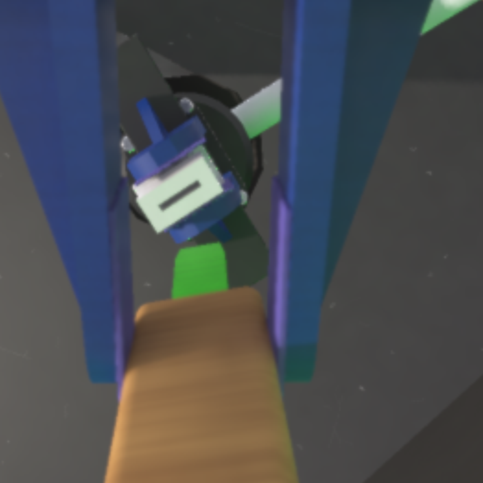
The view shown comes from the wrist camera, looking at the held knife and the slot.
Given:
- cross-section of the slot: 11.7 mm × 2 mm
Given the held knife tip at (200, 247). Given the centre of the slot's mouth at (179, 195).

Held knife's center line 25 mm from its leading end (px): (200, 285)
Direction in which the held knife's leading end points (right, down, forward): [0.01, -0.43, 0.90]
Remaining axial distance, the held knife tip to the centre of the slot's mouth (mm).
Unclear from nearly end-on: roughly 3 to 24 mm. A look from the side would settle it.
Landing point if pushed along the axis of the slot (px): (197, 233)
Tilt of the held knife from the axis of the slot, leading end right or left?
Right
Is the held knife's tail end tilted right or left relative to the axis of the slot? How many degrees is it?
Left, 2°
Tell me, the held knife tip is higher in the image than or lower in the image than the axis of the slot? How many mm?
Lower, 9.3 mm
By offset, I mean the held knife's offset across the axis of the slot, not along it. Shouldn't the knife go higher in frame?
Yes
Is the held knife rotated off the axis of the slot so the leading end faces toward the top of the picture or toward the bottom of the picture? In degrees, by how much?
Up, 7°
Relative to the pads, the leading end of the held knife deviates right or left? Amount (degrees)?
0°
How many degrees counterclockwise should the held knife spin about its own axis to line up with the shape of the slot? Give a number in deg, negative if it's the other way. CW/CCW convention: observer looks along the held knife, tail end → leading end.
+22
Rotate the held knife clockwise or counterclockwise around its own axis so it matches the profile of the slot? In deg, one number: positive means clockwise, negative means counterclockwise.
-22
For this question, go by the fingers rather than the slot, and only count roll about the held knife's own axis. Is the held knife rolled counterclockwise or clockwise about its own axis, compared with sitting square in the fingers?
Counterclockwise
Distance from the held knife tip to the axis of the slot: 10.3 mm
